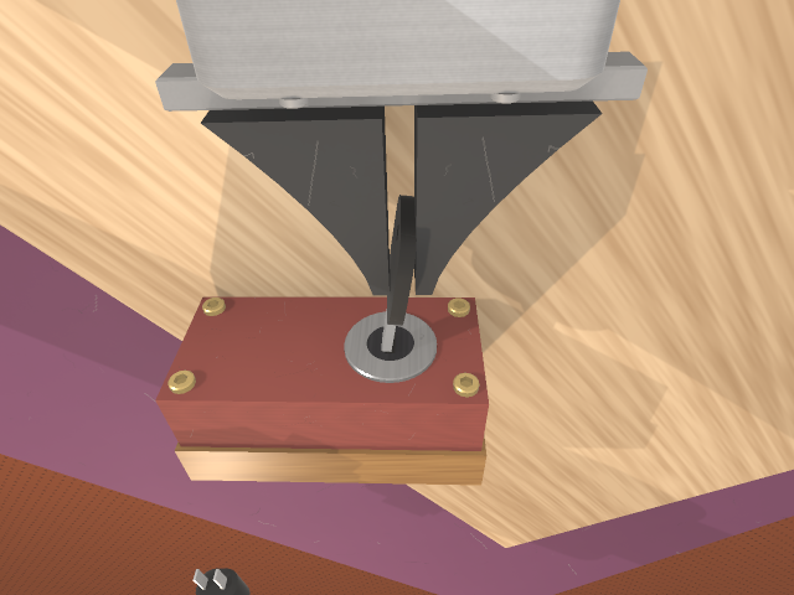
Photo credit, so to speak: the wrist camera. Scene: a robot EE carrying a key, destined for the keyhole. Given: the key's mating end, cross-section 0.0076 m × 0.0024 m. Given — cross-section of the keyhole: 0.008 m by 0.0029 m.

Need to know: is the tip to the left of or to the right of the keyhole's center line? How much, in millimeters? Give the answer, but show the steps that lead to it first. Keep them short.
Tip at (385, 348), keyhole at (390, 342)
Gap along the axis ≈ 0.3 mm
Pushed straight in, it lands at (385, 349)
Its miss has a component of 4.9 px to the left
Scale that way ≈ 3.53 px/mm
Offset = 4.9 / 3.53 = 1.4 mm
Answer: Left, 1.4 mm
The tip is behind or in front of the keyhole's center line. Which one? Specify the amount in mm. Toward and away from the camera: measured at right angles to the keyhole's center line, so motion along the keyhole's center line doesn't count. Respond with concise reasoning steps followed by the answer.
Tip at (385, 348), keyhole at (390, 342)
Gap along the axis ≈ 0.3 mm
Pushed straight in, it lands at (385, 349)
Its miss has a component of 6.3 px toward the viewer
Scale that way ≈ 2.63 px/mm
Offset = 6.3 / 2.63 = 2.4 mm
Answer: In front, 2.4 mm
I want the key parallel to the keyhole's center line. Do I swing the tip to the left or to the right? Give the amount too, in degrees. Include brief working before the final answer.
Tip at (385, 348)
30 mm back along its center line: (399, 266)
If it were straight, that would be at (381, 265)
The difference has a component of 17.9 px to the right
At about 4.13 px/mm, that's 17.9 / 4.13 = 4.3 mm
Its tail end leans asin(4.3 / 30) = 8° that way, so its tip points to the left
Answer: Right, 8°
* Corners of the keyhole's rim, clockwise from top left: (386, 332), (395, 332), (395, 353), (384, 353)
